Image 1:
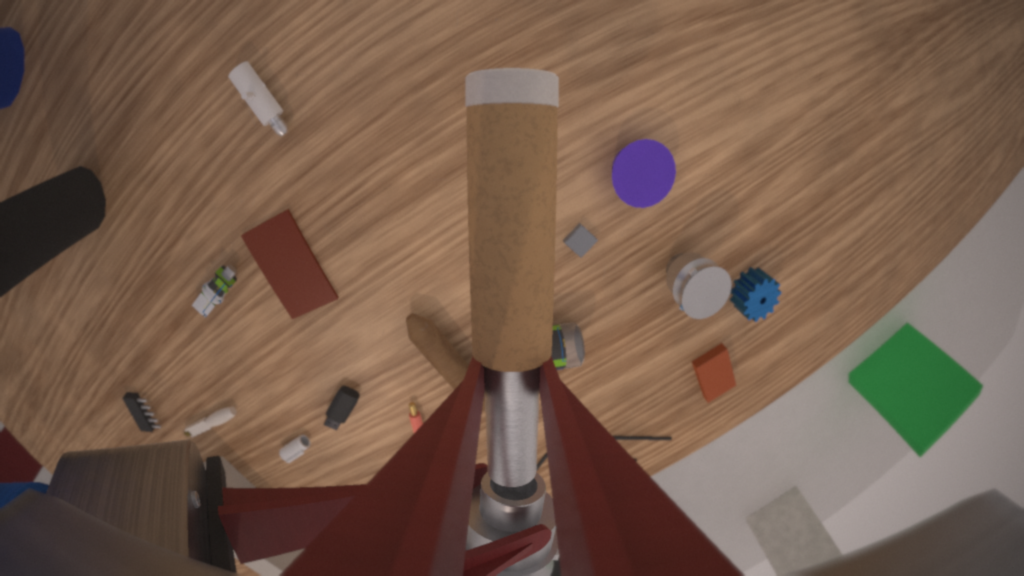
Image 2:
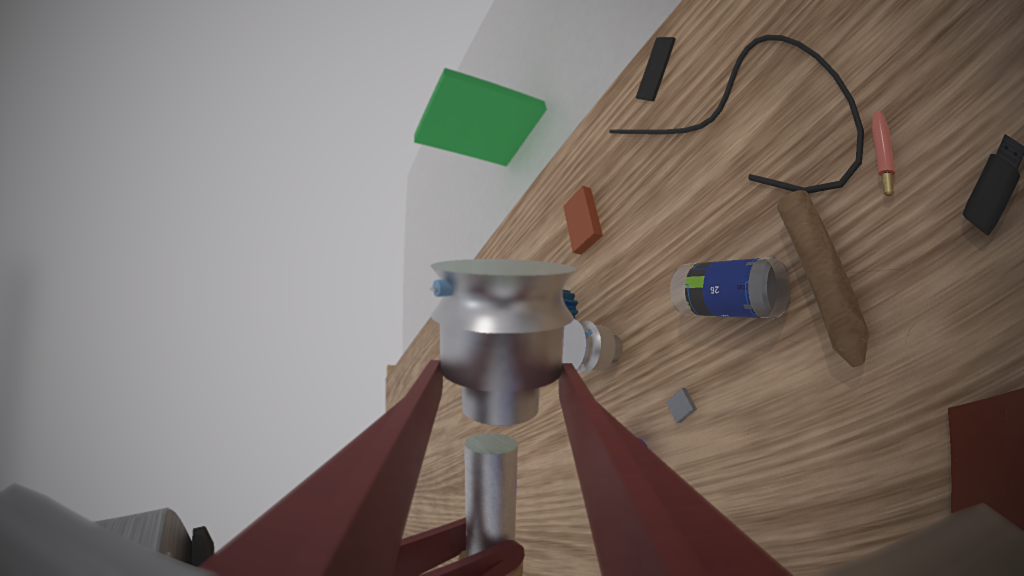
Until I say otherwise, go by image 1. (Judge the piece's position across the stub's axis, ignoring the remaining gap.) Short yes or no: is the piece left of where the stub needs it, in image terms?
No
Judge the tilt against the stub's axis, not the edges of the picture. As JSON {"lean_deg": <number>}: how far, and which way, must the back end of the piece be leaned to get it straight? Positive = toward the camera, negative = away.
{"lean_deg": -3}
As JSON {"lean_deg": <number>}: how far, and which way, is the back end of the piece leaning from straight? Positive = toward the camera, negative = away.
{"lean_deg": 3}
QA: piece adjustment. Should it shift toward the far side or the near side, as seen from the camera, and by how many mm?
Near side, 3.3 mm
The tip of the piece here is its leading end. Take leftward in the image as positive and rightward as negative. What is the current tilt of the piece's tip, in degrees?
-5°
